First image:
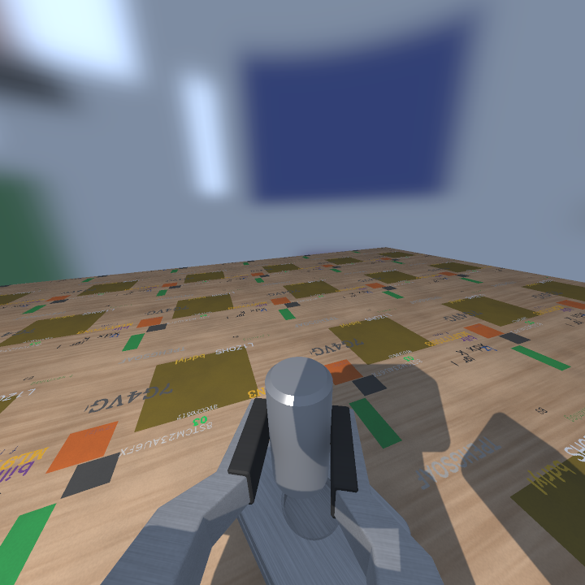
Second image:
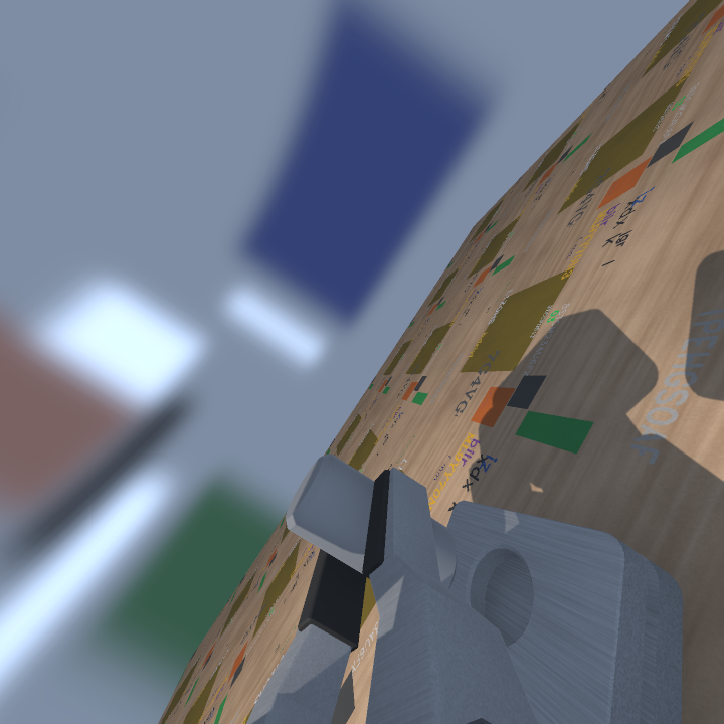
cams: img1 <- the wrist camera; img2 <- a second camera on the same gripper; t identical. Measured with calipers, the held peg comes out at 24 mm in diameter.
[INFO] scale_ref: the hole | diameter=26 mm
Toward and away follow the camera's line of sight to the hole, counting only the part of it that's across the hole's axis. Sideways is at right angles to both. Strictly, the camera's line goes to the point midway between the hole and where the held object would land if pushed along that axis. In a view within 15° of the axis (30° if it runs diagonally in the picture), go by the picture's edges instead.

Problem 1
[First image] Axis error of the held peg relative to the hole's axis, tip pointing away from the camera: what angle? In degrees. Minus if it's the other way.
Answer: 1
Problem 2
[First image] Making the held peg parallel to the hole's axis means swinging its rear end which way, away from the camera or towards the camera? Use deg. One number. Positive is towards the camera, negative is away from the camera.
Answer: -1
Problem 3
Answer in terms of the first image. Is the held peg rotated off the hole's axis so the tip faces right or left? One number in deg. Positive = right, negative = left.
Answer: -1
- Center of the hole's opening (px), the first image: (311, 498)
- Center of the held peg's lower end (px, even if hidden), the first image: (300, 468)
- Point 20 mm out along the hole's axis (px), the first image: (311, 469)
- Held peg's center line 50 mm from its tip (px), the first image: (298, 374)
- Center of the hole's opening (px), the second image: (495, 589)
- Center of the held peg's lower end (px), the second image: (435, 566)
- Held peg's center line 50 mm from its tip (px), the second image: (305, 486)
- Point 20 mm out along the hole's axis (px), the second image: (445, 558)
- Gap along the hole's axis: 20.4 mm
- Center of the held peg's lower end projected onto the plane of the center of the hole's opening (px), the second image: (485, 598)
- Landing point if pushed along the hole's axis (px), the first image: (301, 498)
